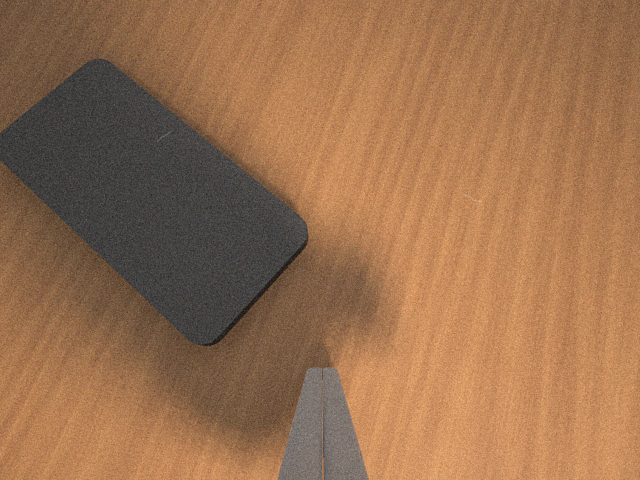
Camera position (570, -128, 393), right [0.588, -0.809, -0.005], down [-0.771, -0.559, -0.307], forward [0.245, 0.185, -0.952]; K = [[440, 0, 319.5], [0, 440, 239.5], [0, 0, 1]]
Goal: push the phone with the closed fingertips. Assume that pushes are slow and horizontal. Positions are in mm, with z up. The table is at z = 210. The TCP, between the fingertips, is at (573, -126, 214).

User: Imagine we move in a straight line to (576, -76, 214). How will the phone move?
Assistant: It slides along with almost no turn.

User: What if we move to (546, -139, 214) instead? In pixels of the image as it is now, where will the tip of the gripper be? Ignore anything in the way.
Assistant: (307, 454)
